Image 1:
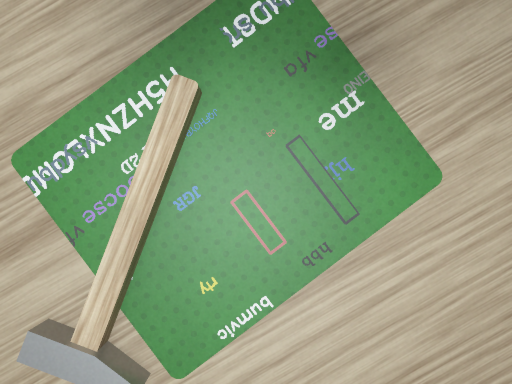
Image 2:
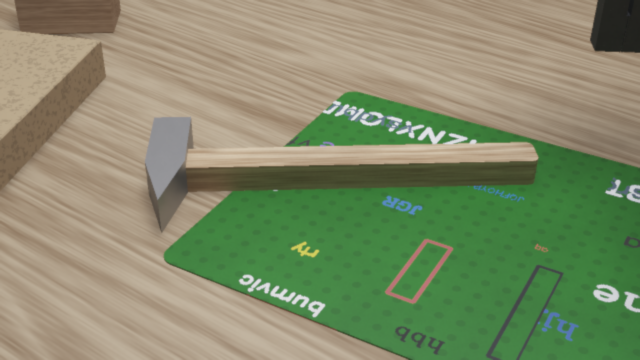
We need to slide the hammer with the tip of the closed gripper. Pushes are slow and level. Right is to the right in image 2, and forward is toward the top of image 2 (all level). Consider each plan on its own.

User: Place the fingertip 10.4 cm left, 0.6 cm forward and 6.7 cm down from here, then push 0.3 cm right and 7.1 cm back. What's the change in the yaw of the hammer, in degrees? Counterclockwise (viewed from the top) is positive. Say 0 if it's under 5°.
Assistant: -20

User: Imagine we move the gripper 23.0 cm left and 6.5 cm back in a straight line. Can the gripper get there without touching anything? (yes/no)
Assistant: yes

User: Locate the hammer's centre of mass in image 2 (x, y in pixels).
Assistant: (194, 164)

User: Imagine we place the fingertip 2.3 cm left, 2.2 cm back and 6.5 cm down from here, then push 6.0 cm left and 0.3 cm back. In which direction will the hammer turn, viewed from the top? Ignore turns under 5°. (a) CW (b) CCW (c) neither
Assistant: c

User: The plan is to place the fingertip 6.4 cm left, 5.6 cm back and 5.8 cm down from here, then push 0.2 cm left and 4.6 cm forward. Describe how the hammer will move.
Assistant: It slides, and turns counterclockwise by about 10° (seen from above).

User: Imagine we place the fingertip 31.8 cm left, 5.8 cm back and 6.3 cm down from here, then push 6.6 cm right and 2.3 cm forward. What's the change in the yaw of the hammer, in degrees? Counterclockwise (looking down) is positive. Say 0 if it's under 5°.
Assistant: 0

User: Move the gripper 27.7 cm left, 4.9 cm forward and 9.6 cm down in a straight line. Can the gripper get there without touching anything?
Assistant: No

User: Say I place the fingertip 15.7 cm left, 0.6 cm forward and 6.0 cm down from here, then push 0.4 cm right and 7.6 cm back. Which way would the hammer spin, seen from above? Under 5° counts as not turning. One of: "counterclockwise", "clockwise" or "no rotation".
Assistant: clockwise

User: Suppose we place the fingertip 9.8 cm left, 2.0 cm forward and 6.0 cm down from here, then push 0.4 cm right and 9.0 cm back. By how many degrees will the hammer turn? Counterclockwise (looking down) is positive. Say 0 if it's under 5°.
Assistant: -21

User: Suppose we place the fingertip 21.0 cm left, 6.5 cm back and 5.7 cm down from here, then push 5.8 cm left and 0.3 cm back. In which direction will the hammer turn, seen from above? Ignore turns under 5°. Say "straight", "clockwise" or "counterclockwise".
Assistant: clockwise

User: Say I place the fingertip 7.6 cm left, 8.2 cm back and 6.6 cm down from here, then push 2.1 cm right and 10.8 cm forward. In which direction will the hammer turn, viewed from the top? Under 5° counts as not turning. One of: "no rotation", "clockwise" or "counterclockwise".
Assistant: counterclockwise

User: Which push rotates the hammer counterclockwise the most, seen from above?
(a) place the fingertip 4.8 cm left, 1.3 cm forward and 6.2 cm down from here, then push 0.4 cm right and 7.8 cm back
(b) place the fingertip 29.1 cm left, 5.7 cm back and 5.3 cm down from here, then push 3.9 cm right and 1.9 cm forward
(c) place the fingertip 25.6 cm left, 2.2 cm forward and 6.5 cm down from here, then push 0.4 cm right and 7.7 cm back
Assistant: (c)

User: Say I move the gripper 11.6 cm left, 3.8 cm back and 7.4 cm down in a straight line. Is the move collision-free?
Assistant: No.
